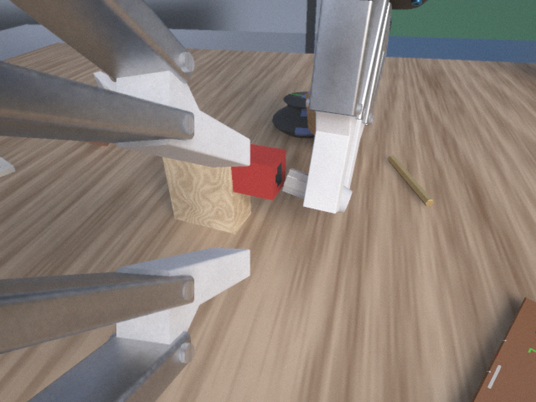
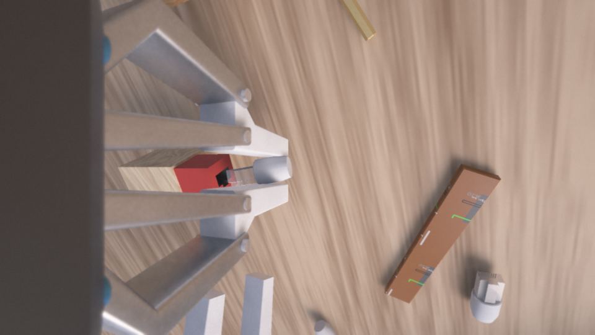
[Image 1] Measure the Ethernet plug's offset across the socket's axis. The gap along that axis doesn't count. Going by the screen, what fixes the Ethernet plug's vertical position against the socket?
Bring it higher

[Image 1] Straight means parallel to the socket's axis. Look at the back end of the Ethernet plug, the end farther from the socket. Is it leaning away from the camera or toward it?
Away

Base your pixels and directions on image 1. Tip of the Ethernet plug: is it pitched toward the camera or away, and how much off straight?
Toward, 11.1°

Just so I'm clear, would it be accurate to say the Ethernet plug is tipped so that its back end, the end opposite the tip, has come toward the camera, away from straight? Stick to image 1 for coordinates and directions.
No

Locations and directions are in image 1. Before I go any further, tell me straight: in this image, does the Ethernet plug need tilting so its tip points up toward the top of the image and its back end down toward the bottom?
No

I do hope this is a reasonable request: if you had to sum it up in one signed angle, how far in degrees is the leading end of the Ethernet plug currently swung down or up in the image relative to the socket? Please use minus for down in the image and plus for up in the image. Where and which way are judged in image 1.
+9.4°

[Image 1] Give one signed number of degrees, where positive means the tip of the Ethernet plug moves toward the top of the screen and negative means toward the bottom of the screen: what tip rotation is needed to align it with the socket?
-9.4
